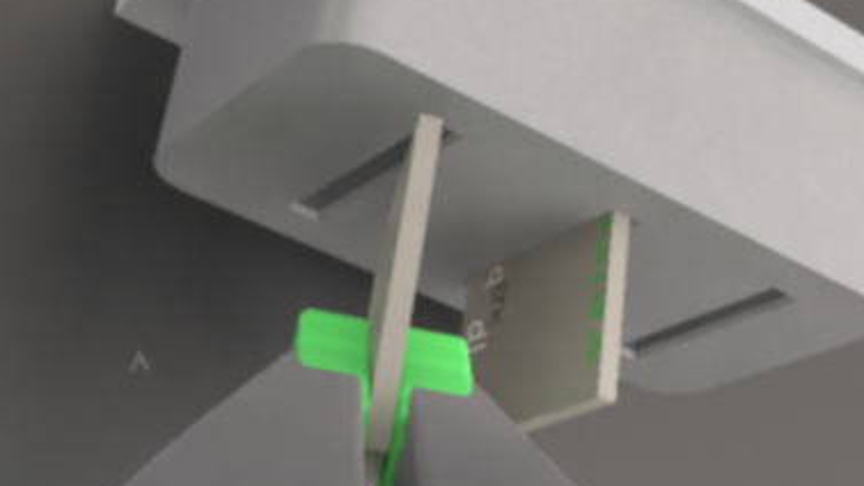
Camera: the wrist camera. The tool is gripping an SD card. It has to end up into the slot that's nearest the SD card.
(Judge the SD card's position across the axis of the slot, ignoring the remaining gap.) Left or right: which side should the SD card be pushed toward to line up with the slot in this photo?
left
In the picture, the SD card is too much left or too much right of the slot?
Too much right
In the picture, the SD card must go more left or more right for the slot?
More left
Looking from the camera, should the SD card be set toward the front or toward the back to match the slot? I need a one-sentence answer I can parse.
It should be set toward the back.
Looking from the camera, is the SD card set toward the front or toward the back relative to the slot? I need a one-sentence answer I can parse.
It is set toward the front.
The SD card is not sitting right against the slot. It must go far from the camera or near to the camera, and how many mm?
Far from the camera, by 4.6 mm.
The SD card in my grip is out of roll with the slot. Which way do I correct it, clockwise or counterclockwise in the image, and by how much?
Clockwise, by 26.7°.
